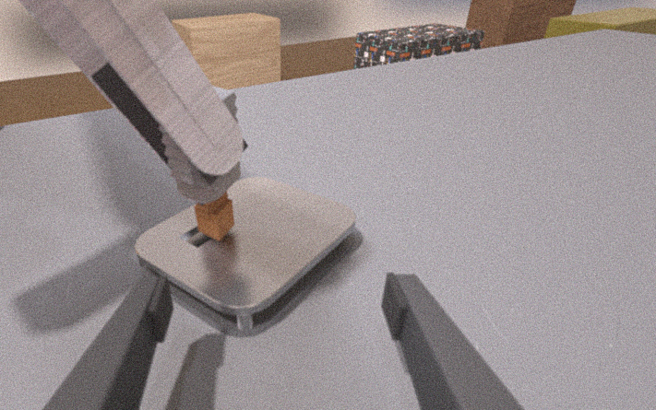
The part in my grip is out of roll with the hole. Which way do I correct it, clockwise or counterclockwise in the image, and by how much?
Clockwise, by 8.2°.

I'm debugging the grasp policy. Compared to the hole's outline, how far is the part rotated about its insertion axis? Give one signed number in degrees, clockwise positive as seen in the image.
-8.2°

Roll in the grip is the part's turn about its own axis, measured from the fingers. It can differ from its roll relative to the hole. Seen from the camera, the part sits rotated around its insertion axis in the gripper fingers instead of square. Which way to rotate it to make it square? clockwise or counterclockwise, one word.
clockwise

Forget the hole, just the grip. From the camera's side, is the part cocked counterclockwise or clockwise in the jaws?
counterclockwise

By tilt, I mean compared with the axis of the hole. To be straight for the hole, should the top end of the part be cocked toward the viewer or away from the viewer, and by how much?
Away from the viewer, 11.2°

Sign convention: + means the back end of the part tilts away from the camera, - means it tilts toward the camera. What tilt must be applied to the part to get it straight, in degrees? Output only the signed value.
+11.2

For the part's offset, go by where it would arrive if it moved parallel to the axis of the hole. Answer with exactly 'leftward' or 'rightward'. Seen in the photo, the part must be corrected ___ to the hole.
leftward

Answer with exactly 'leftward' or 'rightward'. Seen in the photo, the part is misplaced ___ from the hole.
rightward
